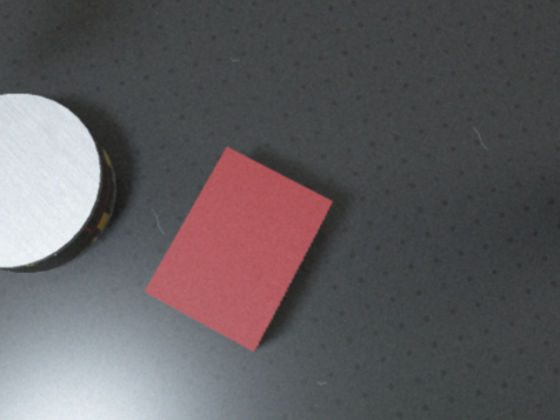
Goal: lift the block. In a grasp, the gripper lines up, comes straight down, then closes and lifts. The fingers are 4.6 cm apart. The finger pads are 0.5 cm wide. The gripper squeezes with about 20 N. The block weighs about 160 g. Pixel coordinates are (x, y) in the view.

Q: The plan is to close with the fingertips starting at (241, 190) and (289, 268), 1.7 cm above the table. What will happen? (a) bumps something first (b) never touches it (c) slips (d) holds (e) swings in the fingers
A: a
